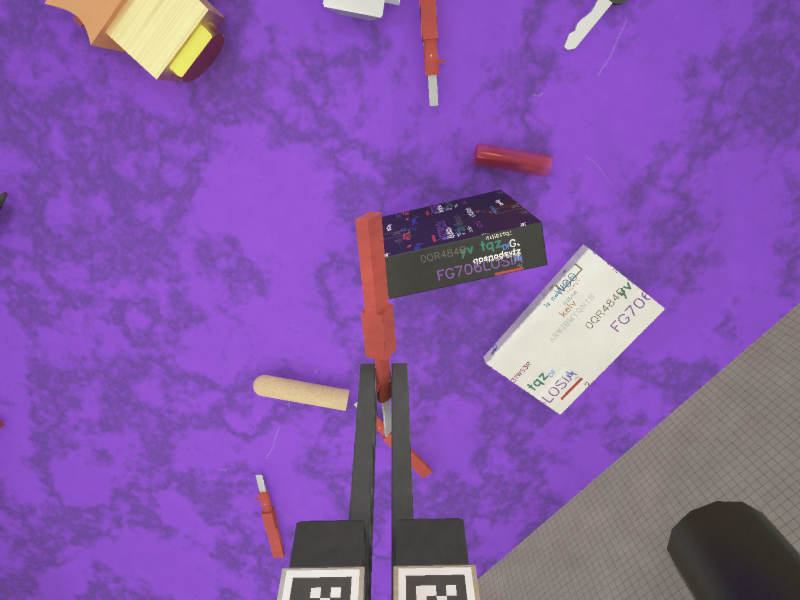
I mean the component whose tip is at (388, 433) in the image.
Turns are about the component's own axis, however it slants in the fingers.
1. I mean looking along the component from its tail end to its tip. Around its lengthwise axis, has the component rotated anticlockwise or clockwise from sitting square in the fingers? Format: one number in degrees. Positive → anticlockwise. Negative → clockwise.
-25.7

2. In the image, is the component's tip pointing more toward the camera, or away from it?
Away
